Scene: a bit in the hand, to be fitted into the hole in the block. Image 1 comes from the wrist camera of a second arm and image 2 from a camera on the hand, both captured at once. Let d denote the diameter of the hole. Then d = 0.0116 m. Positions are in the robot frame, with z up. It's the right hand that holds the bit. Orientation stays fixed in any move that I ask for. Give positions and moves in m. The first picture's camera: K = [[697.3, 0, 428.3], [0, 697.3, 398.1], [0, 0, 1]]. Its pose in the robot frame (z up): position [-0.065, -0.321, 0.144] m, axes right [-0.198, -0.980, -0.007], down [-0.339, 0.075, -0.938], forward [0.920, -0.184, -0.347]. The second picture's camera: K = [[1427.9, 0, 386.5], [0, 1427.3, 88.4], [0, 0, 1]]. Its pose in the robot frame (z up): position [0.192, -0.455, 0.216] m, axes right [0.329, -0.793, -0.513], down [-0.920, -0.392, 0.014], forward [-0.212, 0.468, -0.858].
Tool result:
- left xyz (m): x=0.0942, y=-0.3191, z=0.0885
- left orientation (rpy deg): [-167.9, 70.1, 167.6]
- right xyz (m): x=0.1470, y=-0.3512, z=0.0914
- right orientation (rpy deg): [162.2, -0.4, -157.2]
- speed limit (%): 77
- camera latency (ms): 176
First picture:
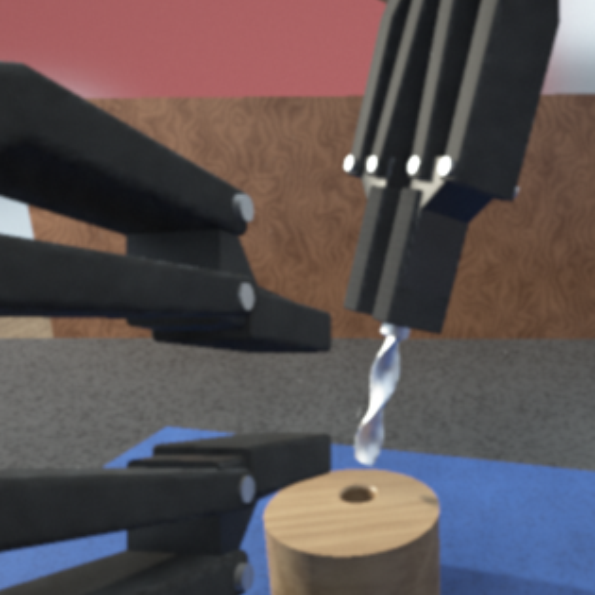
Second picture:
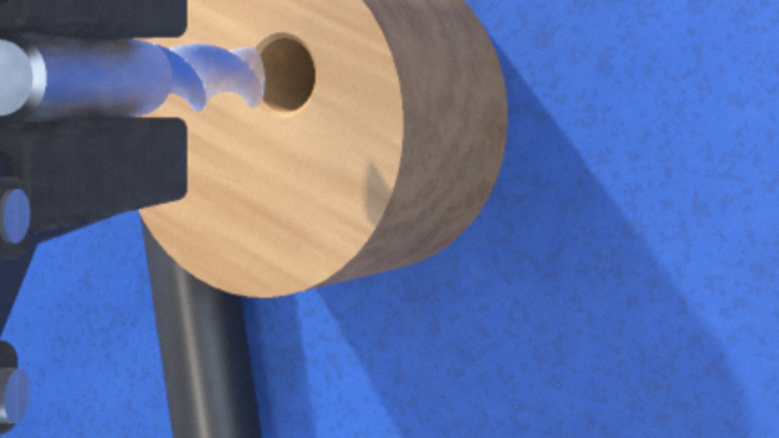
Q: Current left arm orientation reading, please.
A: [-167.9, 70.1, 167.6]
